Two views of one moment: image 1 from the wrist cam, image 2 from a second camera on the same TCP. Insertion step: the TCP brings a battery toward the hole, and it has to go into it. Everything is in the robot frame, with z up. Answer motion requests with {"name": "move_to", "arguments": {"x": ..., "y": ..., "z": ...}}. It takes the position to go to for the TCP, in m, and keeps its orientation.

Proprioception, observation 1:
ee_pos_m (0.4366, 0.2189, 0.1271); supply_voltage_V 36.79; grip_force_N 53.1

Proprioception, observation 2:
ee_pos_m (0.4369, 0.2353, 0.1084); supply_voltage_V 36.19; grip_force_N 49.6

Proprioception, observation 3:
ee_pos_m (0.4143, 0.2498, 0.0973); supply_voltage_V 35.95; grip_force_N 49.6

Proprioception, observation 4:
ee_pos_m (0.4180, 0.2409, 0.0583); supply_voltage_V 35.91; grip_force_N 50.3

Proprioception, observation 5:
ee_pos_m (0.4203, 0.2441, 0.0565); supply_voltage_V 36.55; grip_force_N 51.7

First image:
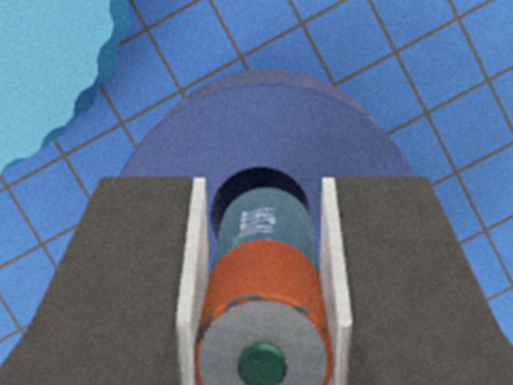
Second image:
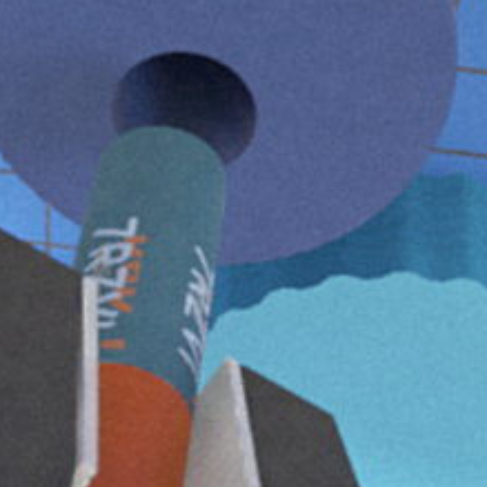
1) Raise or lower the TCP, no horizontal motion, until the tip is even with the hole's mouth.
{"name": "move_to", "arguments": {"x": 0.4203, "y": 0.2441, "z": 0.0471}}
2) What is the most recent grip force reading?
51.7 N
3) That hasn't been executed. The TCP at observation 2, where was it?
(0.4369, 0.2353, 0.1084)
